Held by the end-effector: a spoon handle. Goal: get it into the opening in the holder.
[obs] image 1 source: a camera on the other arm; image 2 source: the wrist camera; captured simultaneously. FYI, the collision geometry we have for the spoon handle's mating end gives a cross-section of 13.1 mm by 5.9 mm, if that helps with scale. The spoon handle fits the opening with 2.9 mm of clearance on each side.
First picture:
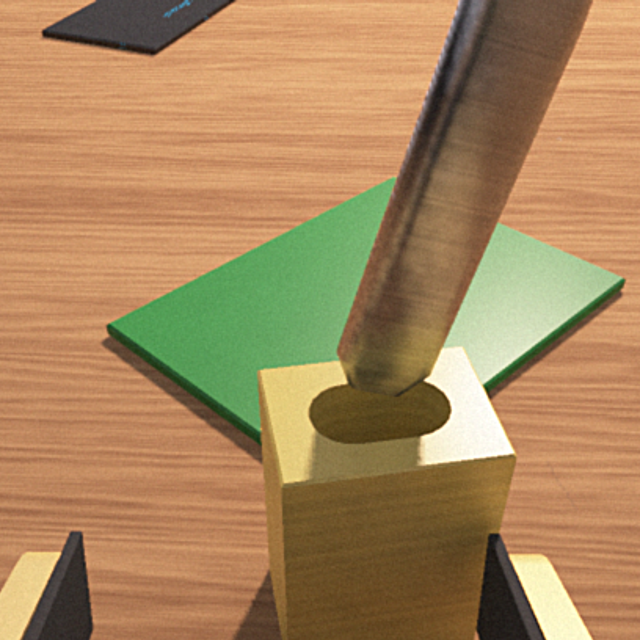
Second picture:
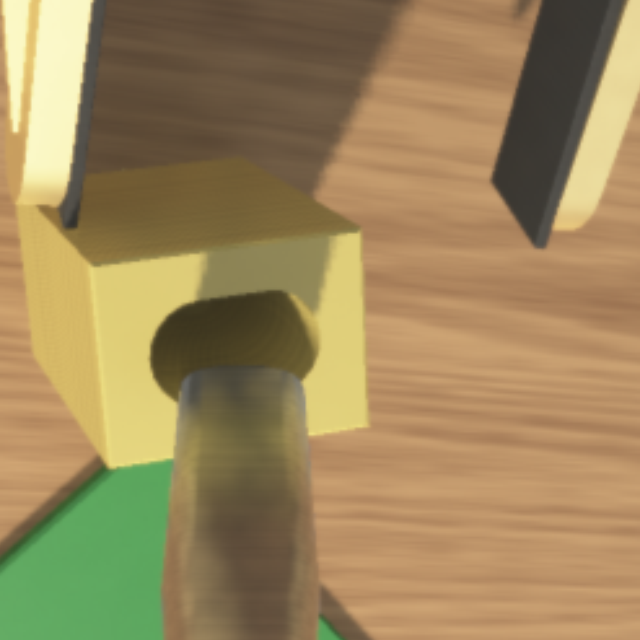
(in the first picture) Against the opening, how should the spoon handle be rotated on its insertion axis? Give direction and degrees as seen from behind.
Anticlockwise 3°

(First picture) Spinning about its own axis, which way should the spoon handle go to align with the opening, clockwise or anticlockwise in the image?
It should go anticlockwise.

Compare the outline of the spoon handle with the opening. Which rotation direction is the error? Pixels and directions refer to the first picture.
Clockwise

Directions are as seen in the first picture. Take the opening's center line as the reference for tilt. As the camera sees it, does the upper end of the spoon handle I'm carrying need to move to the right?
No

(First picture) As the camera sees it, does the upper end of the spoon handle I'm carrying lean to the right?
Yes

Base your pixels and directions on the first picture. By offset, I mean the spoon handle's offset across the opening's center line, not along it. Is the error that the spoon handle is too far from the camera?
Yes

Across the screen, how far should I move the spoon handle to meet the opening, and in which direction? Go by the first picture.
0.9 mm to the right

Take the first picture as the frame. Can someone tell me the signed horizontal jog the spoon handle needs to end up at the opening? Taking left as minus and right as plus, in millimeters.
+0.9 mm

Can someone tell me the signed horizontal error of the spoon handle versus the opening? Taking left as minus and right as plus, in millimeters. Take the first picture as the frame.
-0.9 mm

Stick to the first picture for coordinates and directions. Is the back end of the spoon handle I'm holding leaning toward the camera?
No.

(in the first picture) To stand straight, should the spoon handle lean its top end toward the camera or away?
toward
